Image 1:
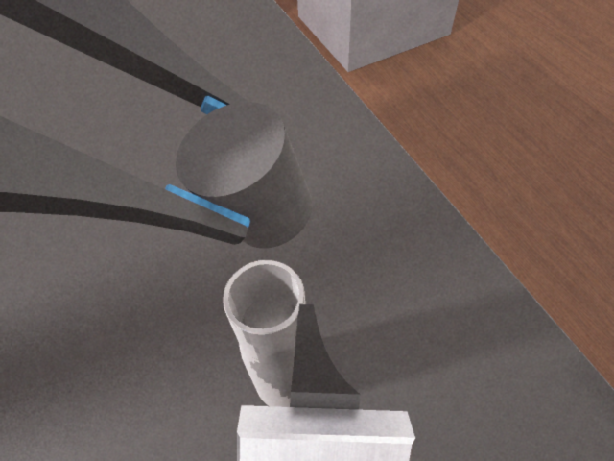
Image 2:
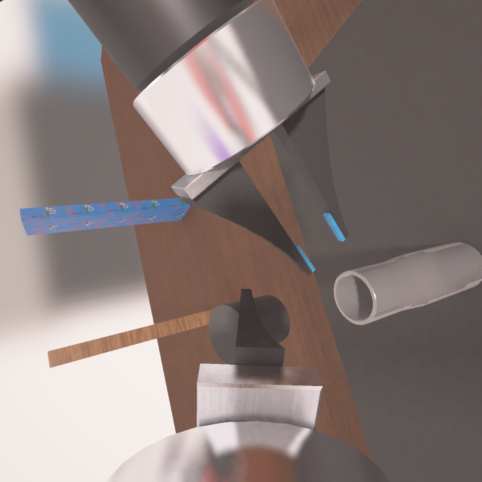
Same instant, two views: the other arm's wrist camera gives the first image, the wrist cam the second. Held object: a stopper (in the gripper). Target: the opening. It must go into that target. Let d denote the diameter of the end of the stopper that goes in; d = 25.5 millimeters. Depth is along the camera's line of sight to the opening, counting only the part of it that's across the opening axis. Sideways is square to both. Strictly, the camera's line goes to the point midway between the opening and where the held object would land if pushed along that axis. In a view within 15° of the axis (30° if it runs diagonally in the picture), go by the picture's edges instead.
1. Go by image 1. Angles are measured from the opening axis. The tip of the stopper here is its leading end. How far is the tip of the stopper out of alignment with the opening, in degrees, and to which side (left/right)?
14.7 degrees, right
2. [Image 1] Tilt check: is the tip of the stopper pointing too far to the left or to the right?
right
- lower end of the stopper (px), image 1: [271, 210]
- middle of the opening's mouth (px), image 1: [263, 295]
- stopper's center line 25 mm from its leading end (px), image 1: [235, 156]
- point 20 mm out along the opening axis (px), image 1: [256, 268]
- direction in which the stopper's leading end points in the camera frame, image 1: [0.28, 0.47, 0.83]
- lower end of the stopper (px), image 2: [271, 318]
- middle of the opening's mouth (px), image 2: [353, 297]
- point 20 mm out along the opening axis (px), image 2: [326, 306]
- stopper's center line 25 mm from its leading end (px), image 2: [234, 333]
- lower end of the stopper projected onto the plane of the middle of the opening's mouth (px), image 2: [342, 297]
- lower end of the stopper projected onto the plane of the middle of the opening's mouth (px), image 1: [284, 289]
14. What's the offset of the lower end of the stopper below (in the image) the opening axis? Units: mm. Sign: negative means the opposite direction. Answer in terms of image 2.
-2.0
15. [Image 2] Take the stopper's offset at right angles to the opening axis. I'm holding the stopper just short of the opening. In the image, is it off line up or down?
up
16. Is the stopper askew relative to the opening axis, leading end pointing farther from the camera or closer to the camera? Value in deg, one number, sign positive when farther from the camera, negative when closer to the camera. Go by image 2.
+14.3
